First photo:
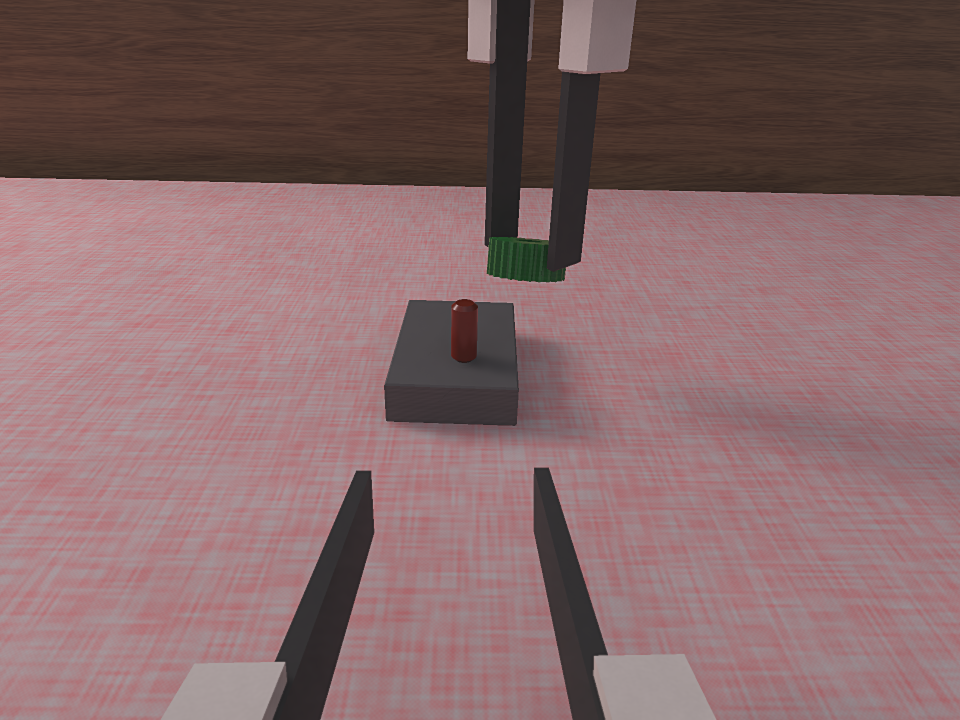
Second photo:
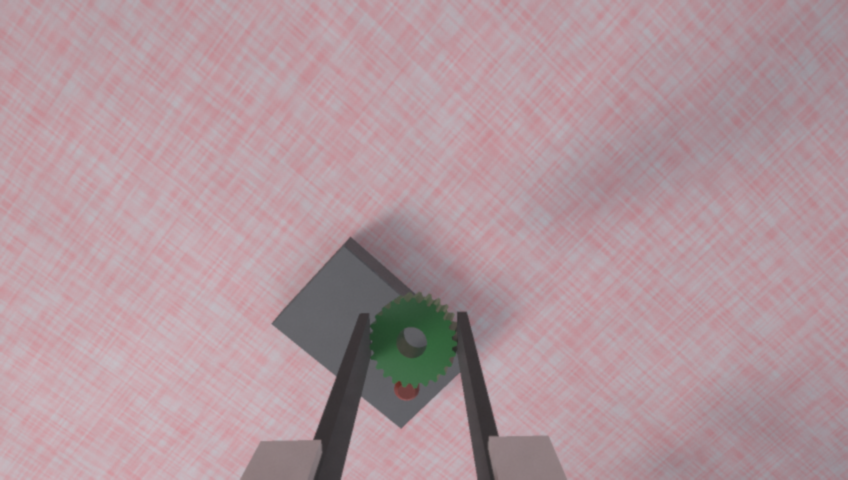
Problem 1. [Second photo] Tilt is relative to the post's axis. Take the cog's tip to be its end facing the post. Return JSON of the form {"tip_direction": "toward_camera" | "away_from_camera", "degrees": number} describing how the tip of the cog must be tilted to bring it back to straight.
{"tip_direction": "toward_camera", "degrees": 11}

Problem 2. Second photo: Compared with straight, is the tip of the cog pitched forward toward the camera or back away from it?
The tip is pitched back away from the camera.

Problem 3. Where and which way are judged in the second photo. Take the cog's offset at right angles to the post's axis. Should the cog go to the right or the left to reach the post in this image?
The left

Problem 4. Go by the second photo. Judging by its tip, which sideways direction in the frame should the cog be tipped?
Left

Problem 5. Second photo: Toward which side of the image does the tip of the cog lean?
Right

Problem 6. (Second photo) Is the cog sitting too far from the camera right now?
No
